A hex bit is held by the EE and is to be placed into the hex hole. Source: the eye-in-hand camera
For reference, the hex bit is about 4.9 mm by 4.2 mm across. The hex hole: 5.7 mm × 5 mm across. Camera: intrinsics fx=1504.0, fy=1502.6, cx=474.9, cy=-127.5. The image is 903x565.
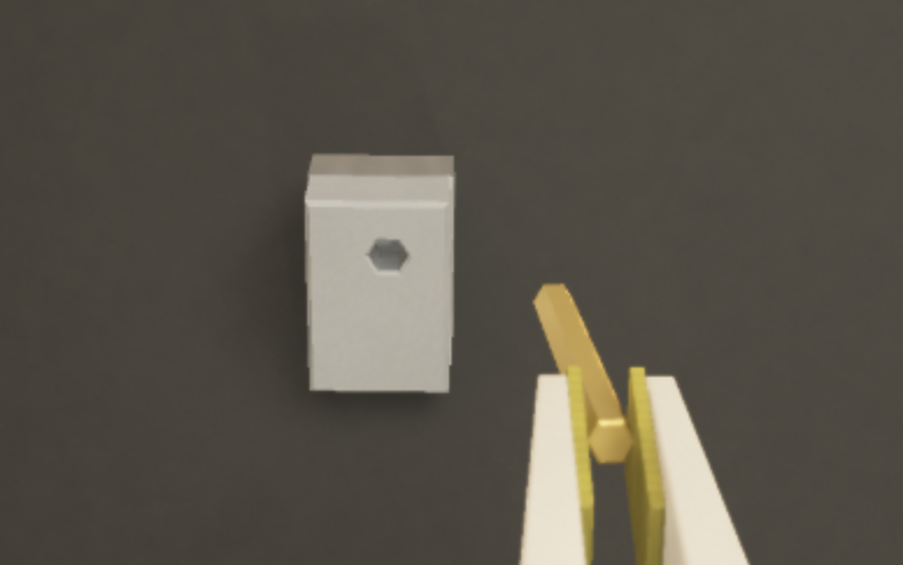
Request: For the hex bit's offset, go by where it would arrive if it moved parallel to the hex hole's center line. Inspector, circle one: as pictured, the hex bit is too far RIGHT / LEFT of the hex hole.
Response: Right

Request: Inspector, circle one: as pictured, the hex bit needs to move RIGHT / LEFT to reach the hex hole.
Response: Left

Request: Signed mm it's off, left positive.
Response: -21.8 mm

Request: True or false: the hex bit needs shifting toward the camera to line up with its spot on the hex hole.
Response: False

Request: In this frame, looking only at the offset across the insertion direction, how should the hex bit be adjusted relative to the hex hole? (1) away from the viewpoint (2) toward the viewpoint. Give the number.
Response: 1

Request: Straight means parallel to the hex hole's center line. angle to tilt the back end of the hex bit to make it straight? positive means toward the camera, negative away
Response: -14°

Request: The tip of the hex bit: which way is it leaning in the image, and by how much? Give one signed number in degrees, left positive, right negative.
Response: 5°

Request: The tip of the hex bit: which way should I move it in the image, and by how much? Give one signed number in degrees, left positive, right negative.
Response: -5°
